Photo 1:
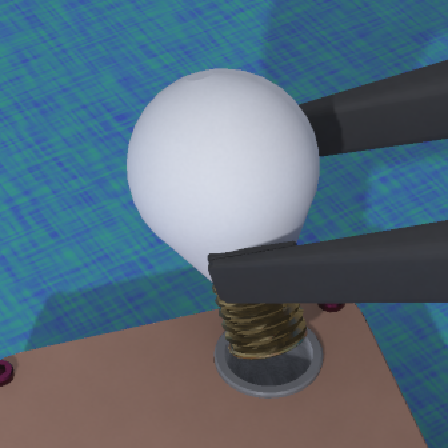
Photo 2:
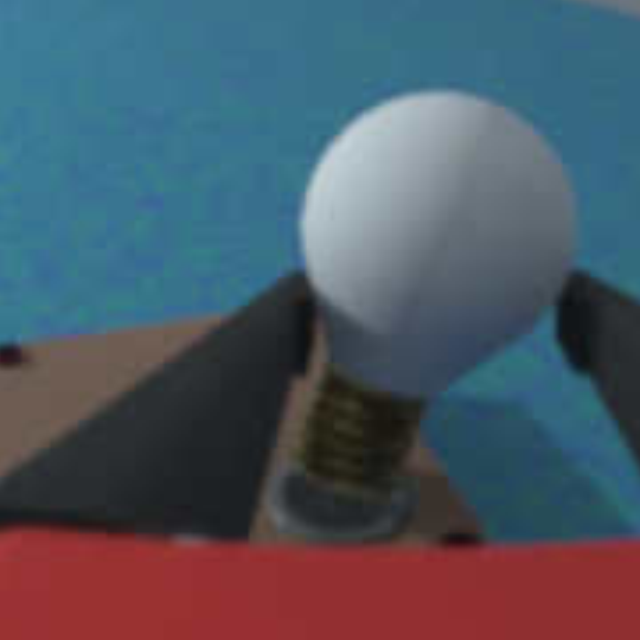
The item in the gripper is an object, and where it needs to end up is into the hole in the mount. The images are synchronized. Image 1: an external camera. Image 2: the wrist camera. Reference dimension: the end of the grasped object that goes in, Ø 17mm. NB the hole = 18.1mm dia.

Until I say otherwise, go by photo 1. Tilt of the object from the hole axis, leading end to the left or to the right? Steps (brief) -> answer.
Leading end at (268, 341)
50 mm back along its center line: (209, 112)
If it were straight, that would be at (271, 156)
The difference has a component of 63.8 px to the left
At about 5.31 px/mm, that's 63.8 / 5.31 = 12.0 mm
Its back end leans asin(12.0 / 50) = 14° that way, so its leading end points to the right
Answer: Right
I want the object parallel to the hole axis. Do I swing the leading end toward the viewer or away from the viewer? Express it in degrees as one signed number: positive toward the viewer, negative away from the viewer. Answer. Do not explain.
-23
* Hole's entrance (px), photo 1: (268, 352)
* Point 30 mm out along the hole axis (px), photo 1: (270, 247)
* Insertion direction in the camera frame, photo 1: [0.00, 0.72, 0.69]
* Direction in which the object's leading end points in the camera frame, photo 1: [0.23, 0.91, 0.35]
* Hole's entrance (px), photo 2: (342, 490)
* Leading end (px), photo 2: (340, 472)
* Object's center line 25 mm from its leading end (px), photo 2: (403, 319)
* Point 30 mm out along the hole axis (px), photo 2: (337, 318)
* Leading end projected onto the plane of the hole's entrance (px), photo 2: (341, 490)
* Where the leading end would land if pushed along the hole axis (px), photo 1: (268, 353)
